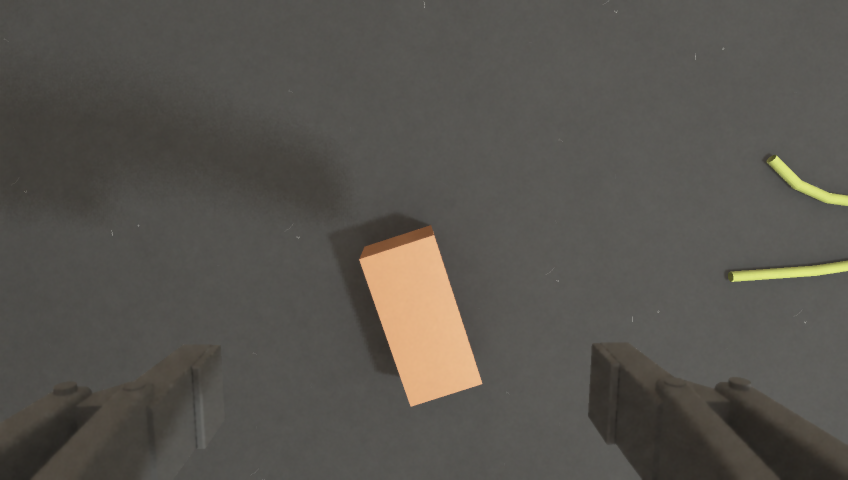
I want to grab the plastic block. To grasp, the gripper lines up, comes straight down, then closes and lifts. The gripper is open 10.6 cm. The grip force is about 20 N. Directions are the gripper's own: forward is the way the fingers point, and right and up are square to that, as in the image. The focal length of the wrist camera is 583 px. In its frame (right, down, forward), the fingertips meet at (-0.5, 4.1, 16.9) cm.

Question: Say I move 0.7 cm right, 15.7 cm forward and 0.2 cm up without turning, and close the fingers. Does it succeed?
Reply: Yes.

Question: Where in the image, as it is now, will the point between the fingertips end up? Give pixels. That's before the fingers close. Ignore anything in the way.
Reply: (421, 264)

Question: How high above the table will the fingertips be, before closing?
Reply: 2.5 cm

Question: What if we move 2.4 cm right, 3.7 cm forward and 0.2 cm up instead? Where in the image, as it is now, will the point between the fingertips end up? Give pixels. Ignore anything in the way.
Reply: (476, 332)

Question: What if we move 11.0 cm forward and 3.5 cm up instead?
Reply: (407, 216)

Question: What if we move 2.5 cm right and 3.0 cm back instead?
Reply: (511, 430)

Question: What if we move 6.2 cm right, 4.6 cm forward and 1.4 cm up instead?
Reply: (578, 293)

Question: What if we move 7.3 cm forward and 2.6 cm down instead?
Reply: (407, 371)
